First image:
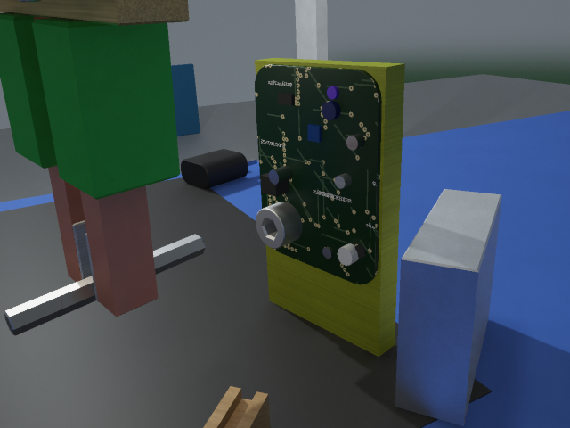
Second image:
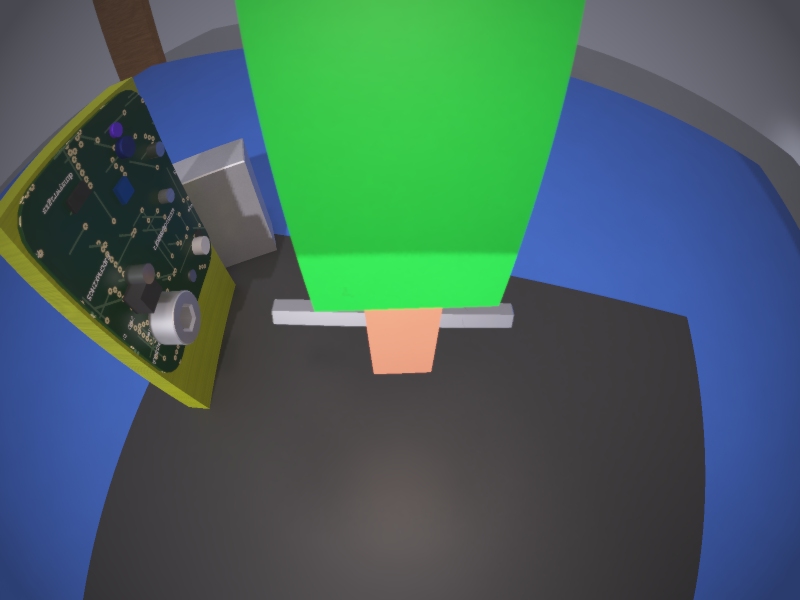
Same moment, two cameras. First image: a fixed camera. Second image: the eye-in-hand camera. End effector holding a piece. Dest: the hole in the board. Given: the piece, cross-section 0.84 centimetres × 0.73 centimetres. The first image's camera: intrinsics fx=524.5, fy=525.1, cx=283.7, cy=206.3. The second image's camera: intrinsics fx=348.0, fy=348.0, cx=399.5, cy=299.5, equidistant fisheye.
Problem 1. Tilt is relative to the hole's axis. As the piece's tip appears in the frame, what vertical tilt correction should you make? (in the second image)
Tip tilted down

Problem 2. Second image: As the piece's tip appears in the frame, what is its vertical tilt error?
Tip tilted up

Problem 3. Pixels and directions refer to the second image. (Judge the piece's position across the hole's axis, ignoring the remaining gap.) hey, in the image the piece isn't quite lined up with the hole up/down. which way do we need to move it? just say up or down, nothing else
down

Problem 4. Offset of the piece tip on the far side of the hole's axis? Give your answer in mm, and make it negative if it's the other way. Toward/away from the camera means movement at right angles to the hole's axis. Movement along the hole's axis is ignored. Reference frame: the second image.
-4.9

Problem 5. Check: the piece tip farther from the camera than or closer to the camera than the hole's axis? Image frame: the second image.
Closer

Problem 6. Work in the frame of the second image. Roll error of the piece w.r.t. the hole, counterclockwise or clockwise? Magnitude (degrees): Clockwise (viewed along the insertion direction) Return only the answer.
3 degrees clockwise

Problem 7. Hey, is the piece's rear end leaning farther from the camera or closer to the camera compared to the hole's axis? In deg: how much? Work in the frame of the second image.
1 degree farther
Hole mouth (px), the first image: [269, 228]
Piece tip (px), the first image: [200, 243]
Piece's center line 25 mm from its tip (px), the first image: [143, 267]
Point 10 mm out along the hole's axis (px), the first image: [252, 235]
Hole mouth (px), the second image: [187, 317]
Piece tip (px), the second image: [274, 312]
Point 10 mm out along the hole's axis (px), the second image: [211, 317]
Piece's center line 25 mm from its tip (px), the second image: [356, 313]
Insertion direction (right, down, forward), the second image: [-1.00, 0.03, -0.02]
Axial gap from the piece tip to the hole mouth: 35.2 mm
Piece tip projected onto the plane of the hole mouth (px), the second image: [180, 314]
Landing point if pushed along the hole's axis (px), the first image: [266, 217]
